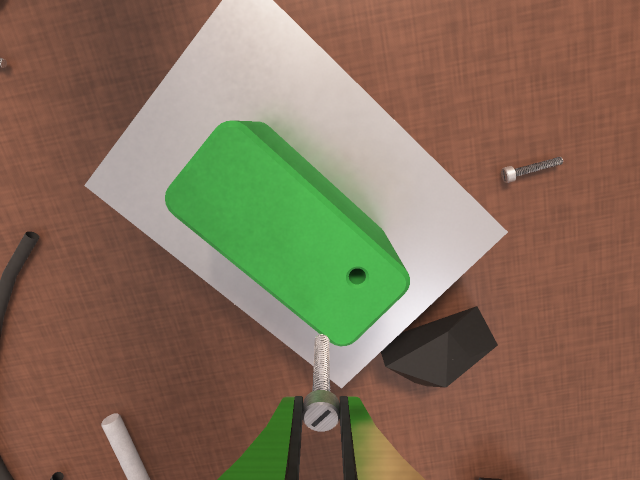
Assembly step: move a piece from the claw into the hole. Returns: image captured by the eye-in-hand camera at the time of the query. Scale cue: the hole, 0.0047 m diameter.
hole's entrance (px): (357, 277)
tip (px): (321, 340)
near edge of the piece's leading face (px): (321, 334)
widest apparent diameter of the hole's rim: 17 px
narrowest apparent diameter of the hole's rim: 16 px
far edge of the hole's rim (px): (358, 285)
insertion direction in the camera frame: [0.00, -0.28, 0.96]
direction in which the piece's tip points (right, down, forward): [0.01, -0.35, 0.94]
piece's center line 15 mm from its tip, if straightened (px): (322, 374)
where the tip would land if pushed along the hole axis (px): (321, 325)
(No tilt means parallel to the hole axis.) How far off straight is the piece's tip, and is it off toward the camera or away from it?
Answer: 4°, toward the camera
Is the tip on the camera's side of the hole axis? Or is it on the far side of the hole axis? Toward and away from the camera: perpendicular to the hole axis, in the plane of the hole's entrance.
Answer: far side
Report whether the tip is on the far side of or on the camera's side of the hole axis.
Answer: far side
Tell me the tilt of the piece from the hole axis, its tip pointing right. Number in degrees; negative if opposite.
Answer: 1
